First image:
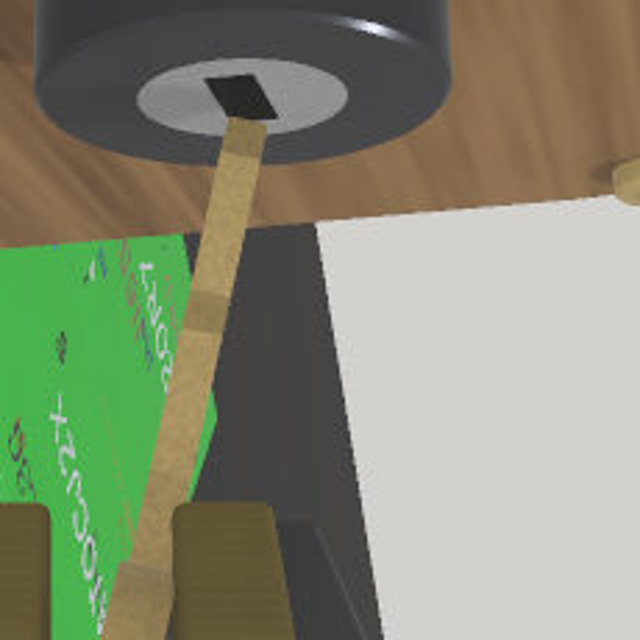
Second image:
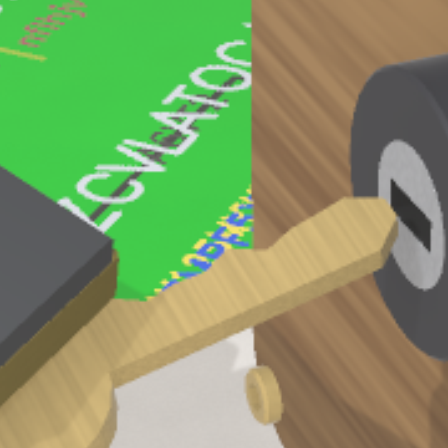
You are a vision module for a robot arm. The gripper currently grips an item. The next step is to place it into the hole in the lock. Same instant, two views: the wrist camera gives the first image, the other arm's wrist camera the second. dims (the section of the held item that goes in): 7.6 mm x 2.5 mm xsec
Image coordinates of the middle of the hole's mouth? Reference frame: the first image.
(242, 98)

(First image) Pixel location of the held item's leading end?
(247, 125)

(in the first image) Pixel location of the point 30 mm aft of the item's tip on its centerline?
(146, 585)

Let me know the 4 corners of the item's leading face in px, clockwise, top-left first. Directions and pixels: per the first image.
(229, 115), (268, 124), (266, 134), (227, 126)

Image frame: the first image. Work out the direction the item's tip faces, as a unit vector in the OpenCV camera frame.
[0.22, -0.94, 0.25]

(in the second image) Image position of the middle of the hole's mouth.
(410, 215)

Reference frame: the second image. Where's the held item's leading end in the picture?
(391, 216)

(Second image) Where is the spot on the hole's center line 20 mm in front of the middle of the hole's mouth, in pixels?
(202, 261)

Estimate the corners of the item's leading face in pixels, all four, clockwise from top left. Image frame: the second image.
(385, 198), (397, 215), (398, 233), (386, 216)

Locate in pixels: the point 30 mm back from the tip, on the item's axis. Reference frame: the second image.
(85, 353)

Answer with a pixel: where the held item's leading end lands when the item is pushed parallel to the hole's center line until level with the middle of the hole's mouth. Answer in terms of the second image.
(410, 211)

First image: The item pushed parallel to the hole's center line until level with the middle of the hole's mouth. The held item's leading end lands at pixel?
(247, 98)

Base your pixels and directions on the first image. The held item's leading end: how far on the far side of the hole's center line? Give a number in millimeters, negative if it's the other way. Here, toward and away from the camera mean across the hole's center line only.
0

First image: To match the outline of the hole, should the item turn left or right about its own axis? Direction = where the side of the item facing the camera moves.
Left

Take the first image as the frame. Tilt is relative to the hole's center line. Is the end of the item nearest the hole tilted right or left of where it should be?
right

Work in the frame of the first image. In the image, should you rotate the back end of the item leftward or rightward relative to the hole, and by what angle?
Rightward, 13°

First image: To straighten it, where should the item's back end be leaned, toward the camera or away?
It should be leaned toward the camera.

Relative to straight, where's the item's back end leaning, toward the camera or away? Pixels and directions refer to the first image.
It's leaning away from the camera.
